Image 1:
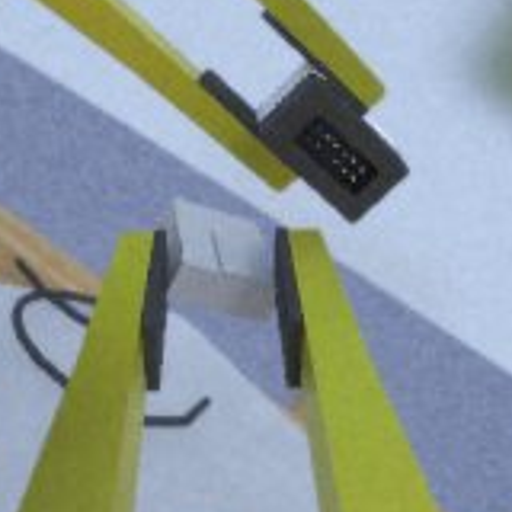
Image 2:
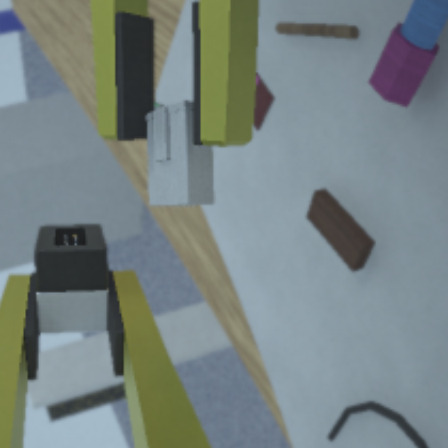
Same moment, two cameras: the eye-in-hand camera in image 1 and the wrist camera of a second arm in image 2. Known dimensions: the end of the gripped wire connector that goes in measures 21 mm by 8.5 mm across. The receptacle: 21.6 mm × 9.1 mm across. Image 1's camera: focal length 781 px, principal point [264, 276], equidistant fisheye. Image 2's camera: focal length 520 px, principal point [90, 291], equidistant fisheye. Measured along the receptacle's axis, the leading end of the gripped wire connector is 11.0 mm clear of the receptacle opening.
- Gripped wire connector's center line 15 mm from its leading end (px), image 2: [178, 149]
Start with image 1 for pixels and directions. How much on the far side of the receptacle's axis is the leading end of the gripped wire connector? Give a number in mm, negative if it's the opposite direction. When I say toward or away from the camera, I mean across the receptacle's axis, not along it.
+6.3
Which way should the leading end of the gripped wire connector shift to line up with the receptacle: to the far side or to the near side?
Near side
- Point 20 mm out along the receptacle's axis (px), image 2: [68, 168]
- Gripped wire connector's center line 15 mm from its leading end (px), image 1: [217, 262]
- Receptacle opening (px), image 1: [336, 156]
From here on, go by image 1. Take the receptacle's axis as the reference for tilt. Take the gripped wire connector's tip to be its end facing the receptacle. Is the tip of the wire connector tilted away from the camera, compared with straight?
No
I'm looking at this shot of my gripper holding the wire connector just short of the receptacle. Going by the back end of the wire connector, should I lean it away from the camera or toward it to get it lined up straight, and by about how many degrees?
Toward the camera, 9°
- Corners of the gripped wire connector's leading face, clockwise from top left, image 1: [172, 195], [257, 222], [242, 251], [158, 227]
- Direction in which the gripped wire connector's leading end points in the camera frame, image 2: [0.03, 0.99, 0.16]
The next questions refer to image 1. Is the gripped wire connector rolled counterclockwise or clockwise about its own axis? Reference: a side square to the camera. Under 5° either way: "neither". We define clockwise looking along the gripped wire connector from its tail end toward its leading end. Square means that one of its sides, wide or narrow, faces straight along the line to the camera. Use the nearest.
Clockwise
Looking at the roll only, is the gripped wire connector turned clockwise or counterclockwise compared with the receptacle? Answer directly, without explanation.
Counterclockwise
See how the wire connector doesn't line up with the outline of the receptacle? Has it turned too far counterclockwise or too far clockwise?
counterclockwise
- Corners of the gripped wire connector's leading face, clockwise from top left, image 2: [148, 205], [187, 205], [215, 205], [173, 205]
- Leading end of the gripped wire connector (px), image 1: [208, 224]
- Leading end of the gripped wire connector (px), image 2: [180, 205]
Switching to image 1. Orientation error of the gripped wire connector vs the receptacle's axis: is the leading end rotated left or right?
Left
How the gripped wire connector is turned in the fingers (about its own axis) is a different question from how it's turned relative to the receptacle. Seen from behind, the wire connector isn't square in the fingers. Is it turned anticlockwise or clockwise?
clockwise
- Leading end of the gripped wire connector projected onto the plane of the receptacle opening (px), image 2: [179, 244]
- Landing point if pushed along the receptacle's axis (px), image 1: [208, 205]
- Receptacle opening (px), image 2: [70, 236]
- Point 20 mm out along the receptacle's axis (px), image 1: [350, 188]
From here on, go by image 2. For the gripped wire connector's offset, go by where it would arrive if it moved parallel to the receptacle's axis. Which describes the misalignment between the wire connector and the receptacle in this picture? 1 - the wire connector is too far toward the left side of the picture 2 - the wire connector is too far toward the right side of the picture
2
